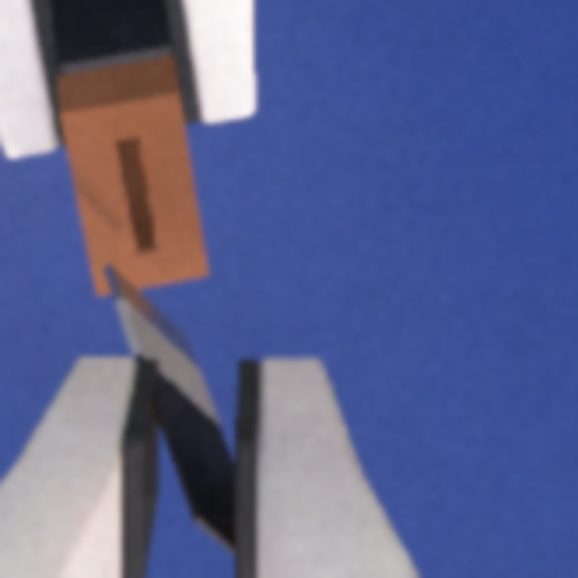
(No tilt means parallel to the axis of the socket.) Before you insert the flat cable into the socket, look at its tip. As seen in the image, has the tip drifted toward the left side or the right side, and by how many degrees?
The left side, 10 degrees
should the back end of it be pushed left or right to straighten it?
left
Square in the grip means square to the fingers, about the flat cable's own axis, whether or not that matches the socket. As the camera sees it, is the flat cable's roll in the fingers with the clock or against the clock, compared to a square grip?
against the clock
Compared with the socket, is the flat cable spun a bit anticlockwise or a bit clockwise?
anticlockwise
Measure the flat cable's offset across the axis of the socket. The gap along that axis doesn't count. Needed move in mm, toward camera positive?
4.8 mm
